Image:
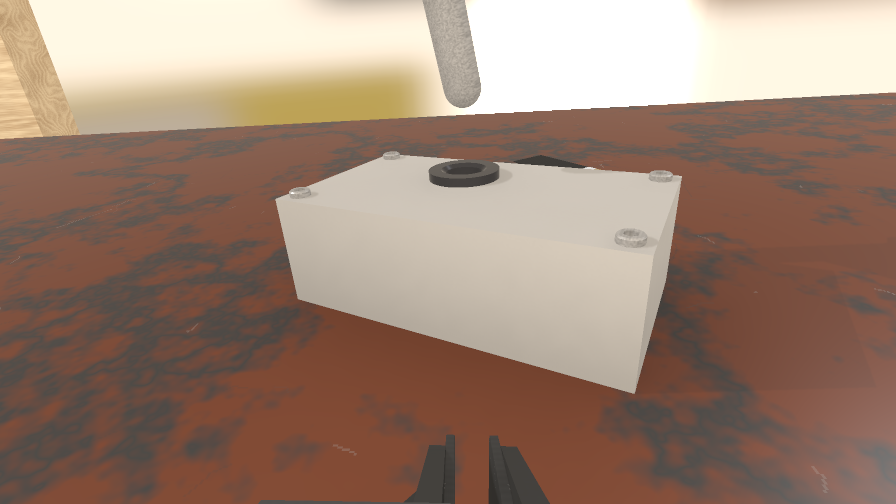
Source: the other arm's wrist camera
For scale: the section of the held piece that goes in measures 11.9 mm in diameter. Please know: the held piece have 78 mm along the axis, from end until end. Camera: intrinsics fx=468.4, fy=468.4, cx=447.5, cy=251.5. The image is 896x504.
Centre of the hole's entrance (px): (463, 168)
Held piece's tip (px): (466, 106)
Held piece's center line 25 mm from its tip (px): (448, 21)
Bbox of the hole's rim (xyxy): [445, 163, 482, 173]
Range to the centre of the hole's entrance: 16.0 cm
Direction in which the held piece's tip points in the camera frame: [0.23, 0.84, 0.49]
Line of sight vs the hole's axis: 75 deg
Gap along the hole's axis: 19.8 mm
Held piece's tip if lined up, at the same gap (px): (461, 107)
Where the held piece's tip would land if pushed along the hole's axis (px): (468, 167)
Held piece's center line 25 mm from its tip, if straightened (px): (462, 19)

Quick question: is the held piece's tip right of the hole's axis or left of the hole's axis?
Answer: Right

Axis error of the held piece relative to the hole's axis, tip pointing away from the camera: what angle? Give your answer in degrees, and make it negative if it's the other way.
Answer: 6

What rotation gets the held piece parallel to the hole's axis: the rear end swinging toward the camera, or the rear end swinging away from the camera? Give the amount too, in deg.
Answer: Away, 6 deg

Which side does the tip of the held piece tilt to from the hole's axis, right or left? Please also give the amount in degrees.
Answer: Right, 10 deg
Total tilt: 11 deg
